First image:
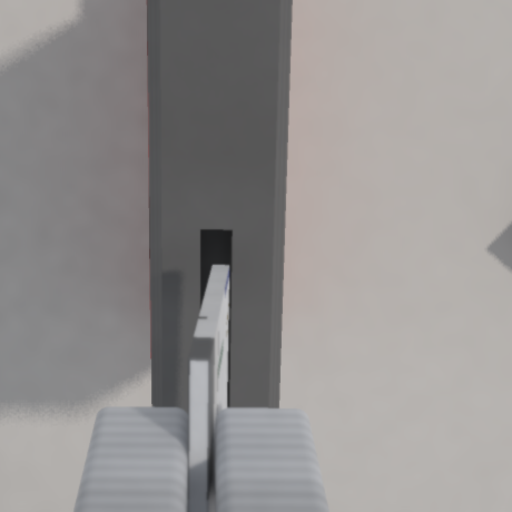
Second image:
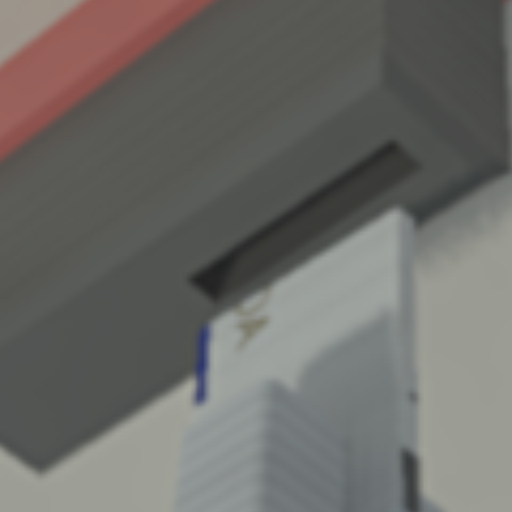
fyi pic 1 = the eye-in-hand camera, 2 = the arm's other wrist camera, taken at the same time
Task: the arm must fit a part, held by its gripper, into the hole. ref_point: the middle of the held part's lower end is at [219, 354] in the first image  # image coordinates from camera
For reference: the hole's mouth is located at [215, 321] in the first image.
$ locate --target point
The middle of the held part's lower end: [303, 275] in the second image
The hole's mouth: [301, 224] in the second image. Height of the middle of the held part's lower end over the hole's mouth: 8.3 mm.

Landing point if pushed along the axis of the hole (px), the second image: [308, 214]
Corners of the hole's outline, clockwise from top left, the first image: [200, 229], [232, 229], [229, 408], [199, 407]

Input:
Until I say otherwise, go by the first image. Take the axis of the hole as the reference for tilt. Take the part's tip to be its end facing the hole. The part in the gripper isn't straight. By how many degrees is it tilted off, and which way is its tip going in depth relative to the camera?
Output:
2°, tip away from the camera

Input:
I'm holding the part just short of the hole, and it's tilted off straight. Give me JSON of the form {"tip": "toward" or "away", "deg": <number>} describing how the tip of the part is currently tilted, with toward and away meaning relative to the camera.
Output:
{"tip": "away", "deg": 2}
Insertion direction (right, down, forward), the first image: [0.01, -0.29, 0.96]

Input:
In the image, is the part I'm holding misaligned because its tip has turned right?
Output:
Yes
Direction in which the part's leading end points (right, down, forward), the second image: [-0.02, -0.69, 0.72]
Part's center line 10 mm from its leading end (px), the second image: [301, 360]
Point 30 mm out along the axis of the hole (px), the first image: [217, 425]
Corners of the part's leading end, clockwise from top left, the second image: [199, 328], [397, 206], [413, 218], [216, 339]
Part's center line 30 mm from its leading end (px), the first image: [199, 465]

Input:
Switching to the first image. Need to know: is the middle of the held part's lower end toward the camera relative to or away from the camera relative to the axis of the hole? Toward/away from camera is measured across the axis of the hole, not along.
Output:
Away

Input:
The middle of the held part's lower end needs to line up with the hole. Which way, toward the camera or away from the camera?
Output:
Toward
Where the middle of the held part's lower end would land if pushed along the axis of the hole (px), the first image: [218, 329]
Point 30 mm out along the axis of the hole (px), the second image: [284, 464]
